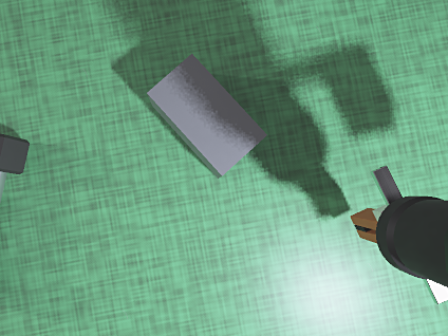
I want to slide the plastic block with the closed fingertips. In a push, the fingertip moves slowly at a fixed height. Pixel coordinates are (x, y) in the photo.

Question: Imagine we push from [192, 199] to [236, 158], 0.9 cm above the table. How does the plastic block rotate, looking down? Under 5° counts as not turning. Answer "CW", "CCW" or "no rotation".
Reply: CCW
